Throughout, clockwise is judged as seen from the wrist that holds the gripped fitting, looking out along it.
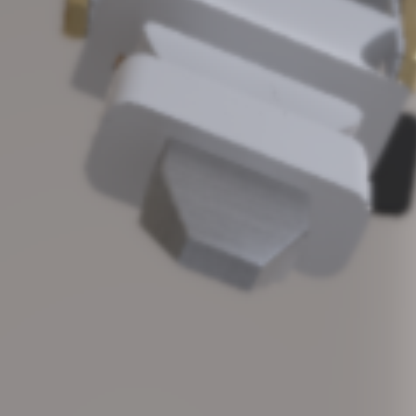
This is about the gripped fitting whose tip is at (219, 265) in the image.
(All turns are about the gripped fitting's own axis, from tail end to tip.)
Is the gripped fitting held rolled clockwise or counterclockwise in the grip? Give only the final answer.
Counterclockwise
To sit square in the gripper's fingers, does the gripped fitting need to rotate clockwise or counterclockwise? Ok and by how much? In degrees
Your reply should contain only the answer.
13.5° clockwise
